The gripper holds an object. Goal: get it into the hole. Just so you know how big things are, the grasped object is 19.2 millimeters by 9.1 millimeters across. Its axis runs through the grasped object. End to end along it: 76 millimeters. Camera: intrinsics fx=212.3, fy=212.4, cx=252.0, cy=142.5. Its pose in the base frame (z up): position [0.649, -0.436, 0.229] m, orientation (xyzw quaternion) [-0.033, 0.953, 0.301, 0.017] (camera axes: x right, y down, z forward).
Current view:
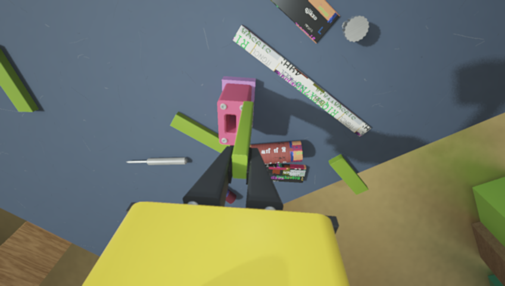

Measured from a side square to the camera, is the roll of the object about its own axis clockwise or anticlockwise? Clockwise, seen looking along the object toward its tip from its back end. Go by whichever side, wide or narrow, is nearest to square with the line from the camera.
anticlockwise

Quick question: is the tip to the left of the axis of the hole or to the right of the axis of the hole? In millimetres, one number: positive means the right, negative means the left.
12.9

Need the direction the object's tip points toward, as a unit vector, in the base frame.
[0.00, 0.00, -1.00]

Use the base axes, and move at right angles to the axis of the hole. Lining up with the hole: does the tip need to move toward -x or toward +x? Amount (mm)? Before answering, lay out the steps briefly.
Move to the right ≈ -12.9 mm, along [-0.99, 0.17, 0.00]
Move further from the camera ≈ 18.8 mm, along [0.17, 0.99, 0.00]
x: -12.9 × -0.99 + 18.8 × 0.17 = 16.0 mm
Answer: 16.0 mm +x

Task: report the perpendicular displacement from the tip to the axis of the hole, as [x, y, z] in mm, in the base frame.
[15.9, 16.3, 0.0]

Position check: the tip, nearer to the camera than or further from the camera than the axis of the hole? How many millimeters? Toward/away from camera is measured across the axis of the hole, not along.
18.8 mm nearer

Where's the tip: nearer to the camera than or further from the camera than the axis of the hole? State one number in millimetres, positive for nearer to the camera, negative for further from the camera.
18.8

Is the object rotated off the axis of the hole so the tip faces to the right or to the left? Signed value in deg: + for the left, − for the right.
0

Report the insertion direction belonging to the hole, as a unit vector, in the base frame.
[0.00, 0.00, -1.00]
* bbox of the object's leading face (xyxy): [243, 101, 253, 120]
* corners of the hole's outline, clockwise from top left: (225, 114), (236, 115), (236, 134), (225, 133)
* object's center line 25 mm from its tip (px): (246, 125)
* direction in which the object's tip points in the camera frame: [0.05, -0.57, 0.82]
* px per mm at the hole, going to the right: 1.1
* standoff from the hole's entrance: 1.8 mm
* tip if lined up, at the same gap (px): (230, 125)
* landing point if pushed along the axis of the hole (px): (248, 110)
